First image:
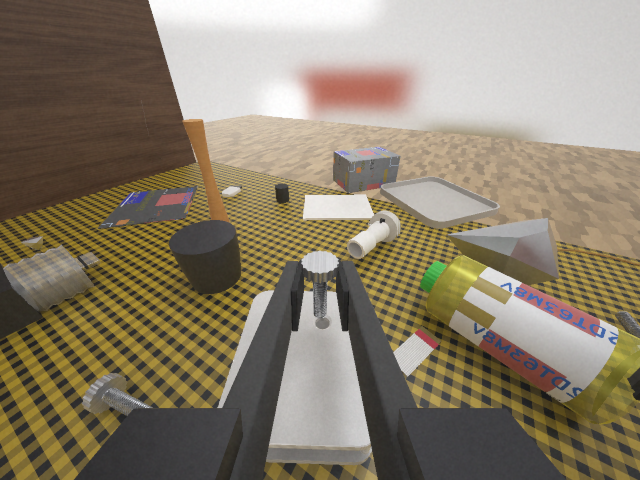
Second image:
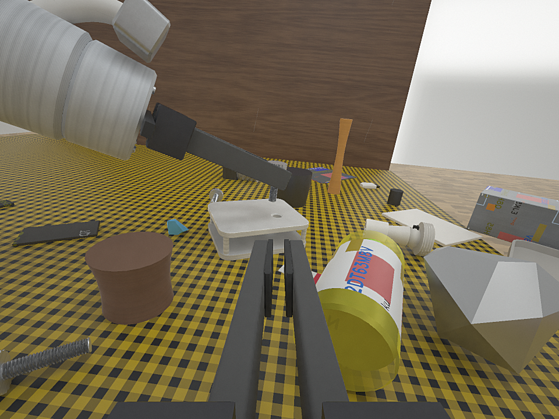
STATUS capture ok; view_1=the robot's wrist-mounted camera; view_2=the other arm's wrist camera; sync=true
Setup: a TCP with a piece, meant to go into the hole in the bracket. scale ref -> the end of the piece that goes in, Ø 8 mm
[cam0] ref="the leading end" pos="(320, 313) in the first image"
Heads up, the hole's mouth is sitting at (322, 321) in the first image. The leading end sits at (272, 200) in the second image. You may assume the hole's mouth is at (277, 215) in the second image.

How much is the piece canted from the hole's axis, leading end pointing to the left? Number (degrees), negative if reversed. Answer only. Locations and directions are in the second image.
3.0
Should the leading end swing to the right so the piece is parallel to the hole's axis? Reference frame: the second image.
yes
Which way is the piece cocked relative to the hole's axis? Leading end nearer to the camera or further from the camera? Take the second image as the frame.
nearer
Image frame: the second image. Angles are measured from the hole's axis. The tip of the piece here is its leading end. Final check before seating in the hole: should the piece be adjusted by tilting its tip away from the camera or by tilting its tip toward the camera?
It should be adjusted by tilting its tip 1.5° away from the camera.
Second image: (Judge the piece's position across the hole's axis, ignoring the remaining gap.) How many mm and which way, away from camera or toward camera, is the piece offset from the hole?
1.2 mm toward the camera.
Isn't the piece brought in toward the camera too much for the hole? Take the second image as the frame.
Yes
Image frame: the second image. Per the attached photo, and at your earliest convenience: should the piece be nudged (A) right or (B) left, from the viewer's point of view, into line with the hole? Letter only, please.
A
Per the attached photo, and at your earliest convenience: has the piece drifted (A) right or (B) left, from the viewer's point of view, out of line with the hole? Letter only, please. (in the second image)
B
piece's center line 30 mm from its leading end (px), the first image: (320, 274)
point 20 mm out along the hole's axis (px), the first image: (322, 300)
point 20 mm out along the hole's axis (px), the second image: (278, 196)
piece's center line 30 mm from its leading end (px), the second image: (276, 171)
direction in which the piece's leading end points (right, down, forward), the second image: [-0.14, 0.92, 0.36]
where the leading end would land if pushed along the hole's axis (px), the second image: (271, 215)
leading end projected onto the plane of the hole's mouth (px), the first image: (320, 329)
